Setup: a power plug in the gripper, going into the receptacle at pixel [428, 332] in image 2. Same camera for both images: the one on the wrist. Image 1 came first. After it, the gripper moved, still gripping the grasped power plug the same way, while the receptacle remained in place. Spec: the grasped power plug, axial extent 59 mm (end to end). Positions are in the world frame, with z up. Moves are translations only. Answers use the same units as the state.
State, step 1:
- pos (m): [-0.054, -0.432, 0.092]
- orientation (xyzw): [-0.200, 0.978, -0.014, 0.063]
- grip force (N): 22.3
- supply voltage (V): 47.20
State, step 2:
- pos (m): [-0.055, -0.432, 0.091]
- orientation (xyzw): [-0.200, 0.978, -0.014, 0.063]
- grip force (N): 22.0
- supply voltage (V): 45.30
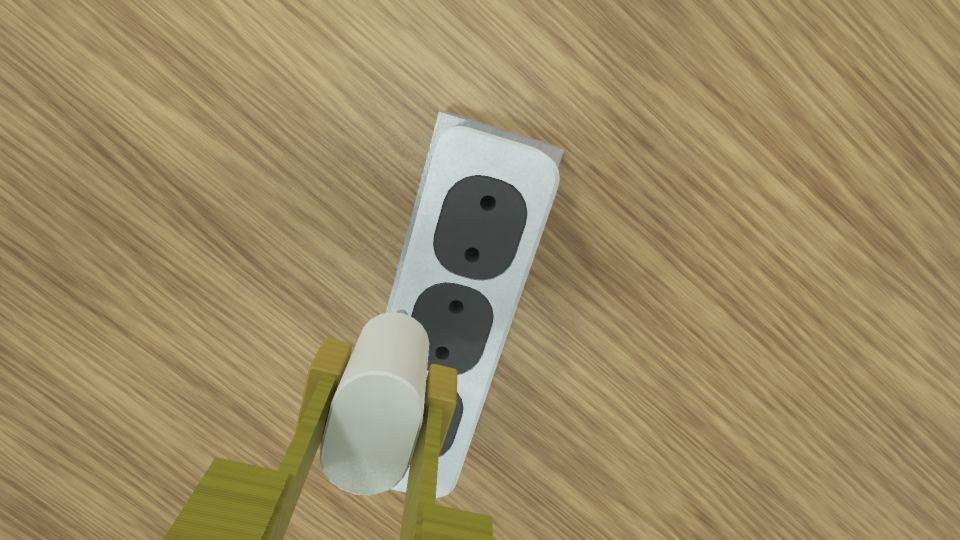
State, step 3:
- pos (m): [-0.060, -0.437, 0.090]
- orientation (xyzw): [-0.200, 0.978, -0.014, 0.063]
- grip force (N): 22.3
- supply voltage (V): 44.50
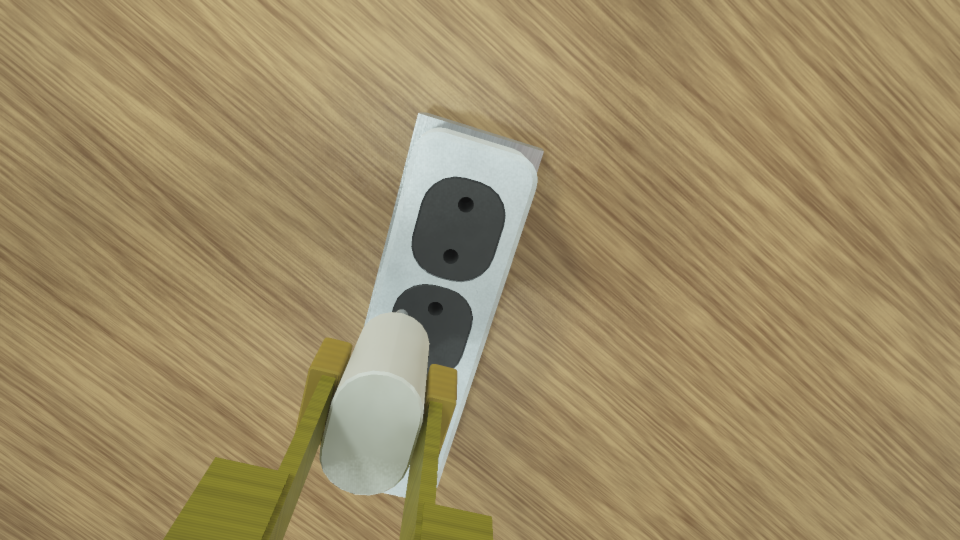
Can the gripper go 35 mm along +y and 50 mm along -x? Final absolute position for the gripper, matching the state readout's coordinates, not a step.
[-0.110, -0.402, 0.090]
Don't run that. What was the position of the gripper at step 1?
[-0.054, -0.432, 0.092]
